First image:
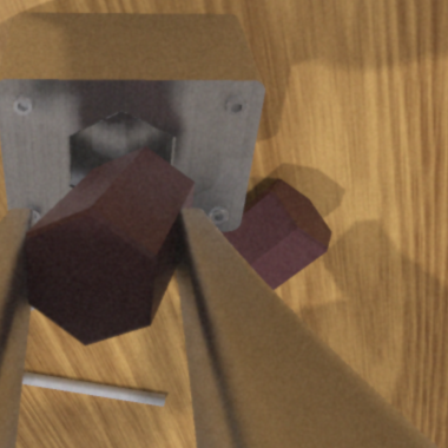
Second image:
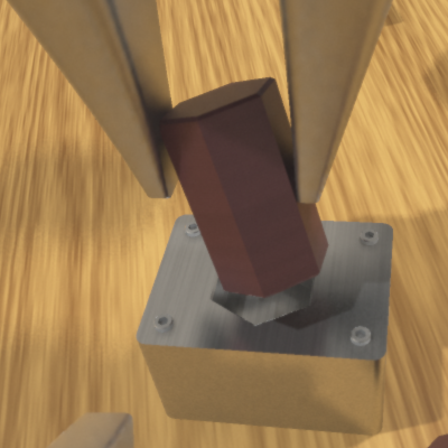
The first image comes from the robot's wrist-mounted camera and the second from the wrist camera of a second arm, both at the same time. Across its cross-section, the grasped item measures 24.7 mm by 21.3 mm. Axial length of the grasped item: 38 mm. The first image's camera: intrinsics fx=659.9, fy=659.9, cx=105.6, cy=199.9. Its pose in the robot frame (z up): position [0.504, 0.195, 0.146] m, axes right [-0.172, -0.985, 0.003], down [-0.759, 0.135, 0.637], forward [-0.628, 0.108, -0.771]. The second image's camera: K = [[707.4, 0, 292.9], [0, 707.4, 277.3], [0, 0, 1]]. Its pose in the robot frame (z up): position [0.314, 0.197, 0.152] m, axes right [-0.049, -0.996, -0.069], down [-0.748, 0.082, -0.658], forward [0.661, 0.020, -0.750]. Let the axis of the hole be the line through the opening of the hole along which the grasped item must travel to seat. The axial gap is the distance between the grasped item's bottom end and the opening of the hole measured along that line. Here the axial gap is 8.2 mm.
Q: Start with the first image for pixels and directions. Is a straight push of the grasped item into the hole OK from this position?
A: Not yet. Swing the grasped item's back end 15 deg right and 21 deg to the far side, pivoting on its tip. Move the grasped item 0.4 cm left and 0.4 cm to the near side. Then guide it straight in.
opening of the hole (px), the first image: x=120, y=162
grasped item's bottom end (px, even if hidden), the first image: x=142, y=201
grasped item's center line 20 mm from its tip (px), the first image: x=117, y=237
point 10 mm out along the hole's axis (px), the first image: x=121, y=191
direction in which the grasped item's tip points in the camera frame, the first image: [0.28, -0.32, 0.90]
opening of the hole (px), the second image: x=264, y=280
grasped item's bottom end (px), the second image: x=278, y=270
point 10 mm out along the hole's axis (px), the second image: x=259, y=249
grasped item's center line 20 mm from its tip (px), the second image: x=247, y=185
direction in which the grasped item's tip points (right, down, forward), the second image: [0.30, 0.85, 0.43]
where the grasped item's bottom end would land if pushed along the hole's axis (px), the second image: x=281, y=295
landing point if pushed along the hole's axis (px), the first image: x=140, y=177

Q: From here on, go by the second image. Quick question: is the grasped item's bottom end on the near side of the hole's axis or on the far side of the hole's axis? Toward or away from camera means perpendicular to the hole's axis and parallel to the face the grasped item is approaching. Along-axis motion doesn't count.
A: near side

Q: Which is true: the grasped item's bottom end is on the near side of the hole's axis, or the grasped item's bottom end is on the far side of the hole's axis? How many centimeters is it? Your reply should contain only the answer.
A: 0.5 cm to the near side
